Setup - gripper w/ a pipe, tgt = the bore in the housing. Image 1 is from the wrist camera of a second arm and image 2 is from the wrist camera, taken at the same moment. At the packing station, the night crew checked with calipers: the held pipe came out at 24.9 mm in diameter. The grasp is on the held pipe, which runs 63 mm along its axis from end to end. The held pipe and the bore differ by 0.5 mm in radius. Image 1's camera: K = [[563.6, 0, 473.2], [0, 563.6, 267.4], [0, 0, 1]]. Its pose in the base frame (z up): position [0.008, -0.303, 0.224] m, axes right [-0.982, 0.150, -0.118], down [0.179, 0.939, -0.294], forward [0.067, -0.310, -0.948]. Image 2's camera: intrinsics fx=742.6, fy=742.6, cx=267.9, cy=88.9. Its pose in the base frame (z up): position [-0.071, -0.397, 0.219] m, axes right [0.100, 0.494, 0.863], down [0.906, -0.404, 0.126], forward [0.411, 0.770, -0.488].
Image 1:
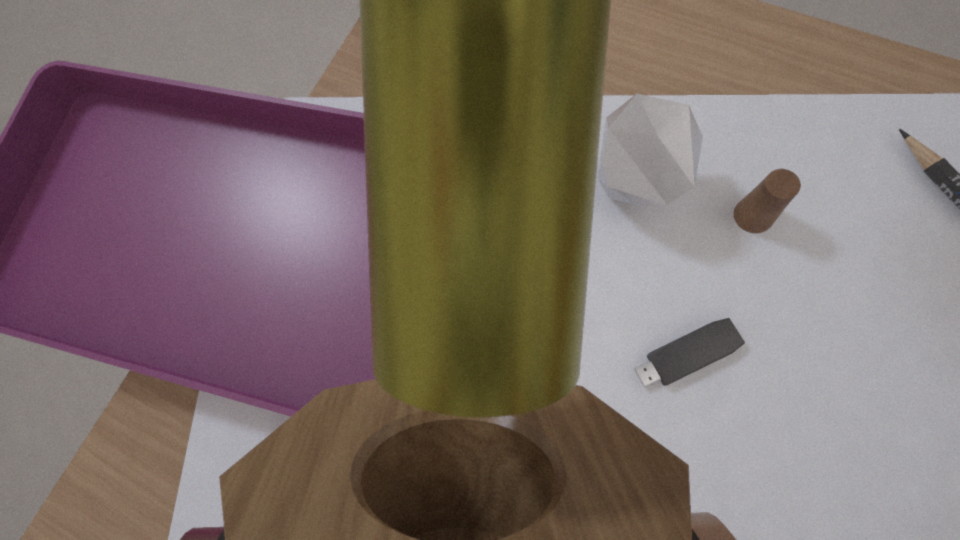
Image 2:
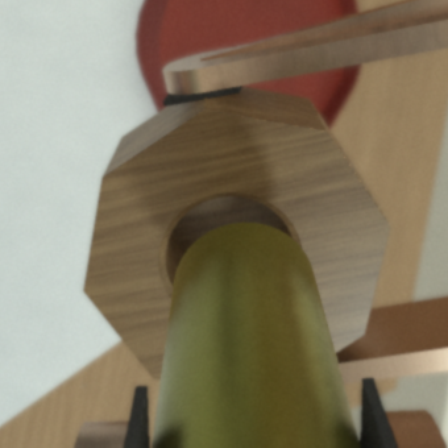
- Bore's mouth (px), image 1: (459, 463)
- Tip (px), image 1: (476, 361)
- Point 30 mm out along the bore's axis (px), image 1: (462, 247)
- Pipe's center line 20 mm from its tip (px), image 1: (480, 198)
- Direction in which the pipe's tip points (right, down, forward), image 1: [-0.02, 0.96, 0.29]
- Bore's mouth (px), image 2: (230, 261)
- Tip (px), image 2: (244, 289)
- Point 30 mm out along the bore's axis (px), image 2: (233, 343)
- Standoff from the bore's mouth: 16 mm
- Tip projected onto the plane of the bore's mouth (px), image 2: (242, 250)
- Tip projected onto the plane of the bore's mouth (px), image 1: (473, 475)
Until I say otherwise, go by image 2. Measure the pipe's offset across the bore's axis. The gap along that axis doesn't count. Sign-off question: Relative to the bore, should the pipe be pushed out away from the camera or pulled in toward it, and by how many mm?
Out away from the camera, 2 mm
